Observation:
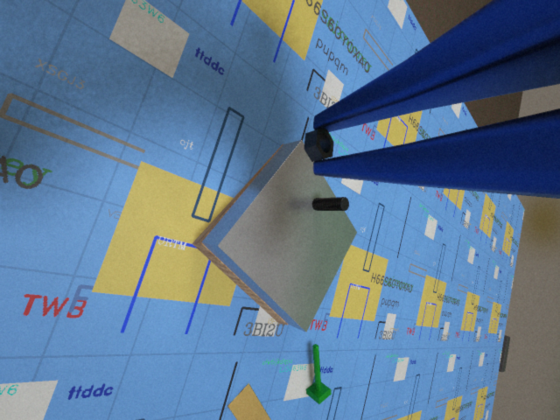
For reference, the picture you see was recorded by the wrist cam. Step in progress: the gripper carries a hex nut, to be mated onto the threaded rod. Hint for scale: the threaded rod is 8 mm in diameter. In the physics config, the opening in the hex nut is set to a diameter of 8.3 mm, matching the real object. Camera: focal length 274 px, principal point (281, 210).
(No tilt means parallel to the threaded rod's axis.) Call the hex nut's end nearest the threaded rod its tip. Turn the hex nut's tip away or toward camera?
away

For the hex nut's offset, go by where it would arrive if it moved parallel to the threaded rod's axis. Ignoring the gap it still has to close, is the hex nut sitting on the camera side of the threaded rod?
Yes

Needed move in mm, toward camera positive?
-29.6 mm
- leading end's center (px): (312, 146)
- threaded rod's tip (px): (345, 203)
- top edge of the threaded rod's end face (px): (344, 197)
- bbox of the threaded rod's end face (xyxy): [341, 197, 349, 210]
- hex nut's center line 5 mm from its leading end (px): (322, 144)
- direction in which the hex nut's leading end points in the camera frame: [-0.73, 0.07, 0.68]
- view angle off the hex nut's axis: 56°
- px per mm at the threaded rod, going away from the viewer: 1.1
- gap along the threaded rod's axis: 5.1 mm
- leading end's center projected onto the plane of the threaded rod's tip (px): (304, 148)
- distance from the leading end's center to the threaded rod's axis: 42.0 mm
